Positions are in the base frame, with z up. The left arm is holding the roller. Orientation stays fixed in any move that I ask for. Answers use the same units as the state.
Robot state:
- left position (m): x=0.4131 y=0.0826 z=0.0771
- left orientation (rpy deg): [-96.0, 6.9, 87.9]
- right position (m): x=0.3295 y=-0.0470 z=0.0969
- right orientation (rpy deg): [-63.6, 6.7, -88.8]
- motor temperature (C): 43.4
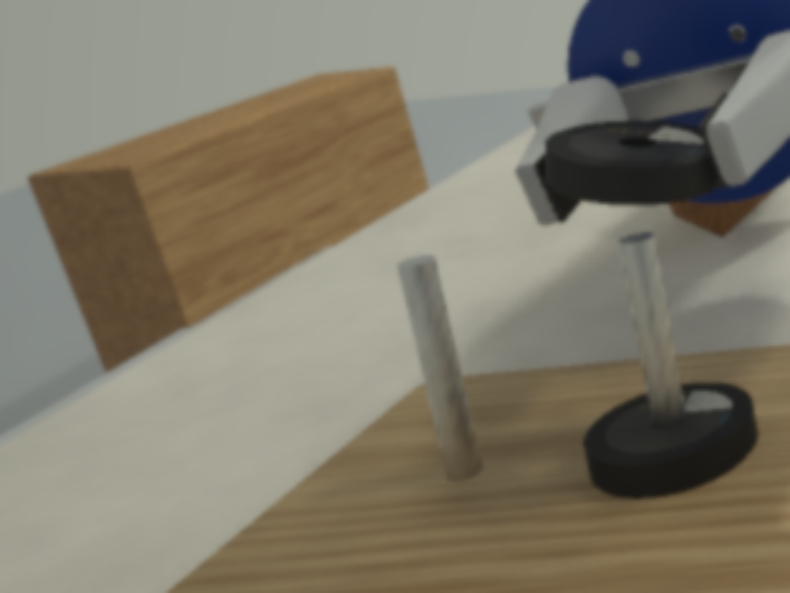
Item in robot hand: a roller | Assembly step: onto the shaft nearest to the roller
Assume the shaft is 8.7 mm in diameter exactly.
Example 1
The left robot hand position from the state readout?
x=0.4131 y=0.0826 z=0.0771
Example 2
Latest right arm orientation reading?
[-63.6, 6.7, -88.8]
